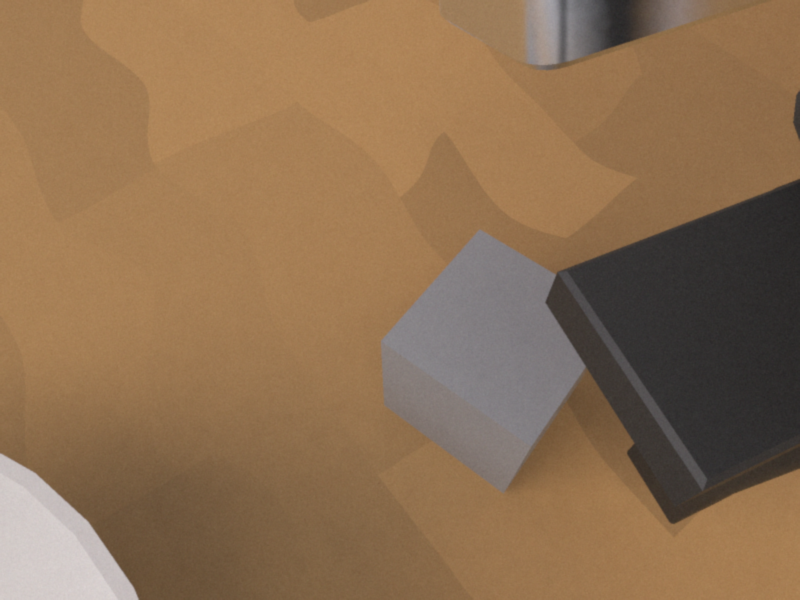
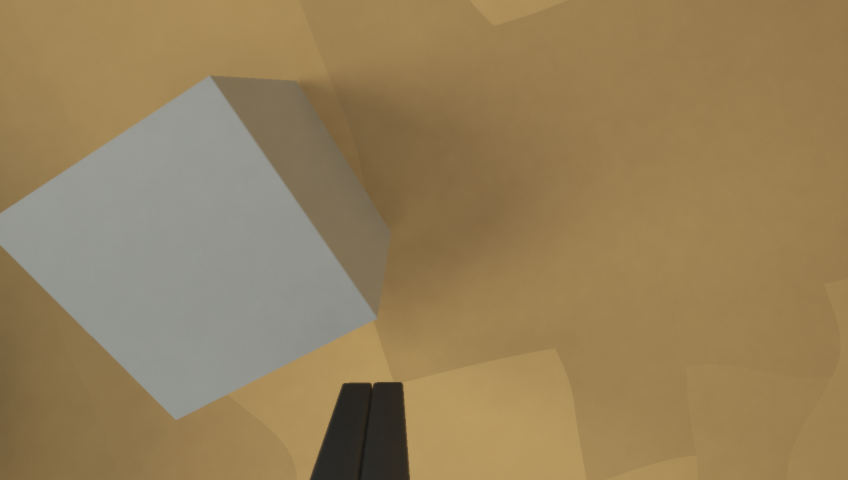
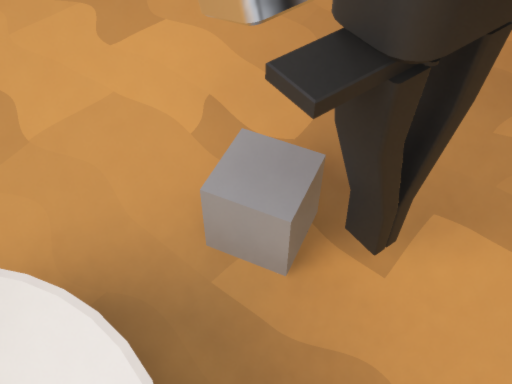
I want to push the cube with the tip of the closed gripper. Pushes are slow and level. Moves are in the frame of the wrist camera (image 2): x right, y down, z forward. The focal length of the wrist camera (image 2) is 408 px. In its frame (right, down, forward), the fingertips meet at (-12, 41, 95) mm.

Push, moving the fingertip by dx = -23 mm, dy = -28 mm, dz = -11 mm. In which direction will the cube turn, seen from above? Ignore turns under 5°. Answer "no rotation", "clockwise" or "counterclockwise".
clockwise

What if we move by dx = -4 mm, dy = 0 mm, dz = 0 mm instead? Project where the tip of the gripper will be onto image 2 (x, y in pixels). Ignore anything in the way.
(356, 415)

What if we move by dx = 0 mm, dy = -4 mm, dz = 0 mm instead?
(374, 396)

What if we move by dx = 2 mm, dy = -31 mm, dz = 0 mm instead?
(384, 283)
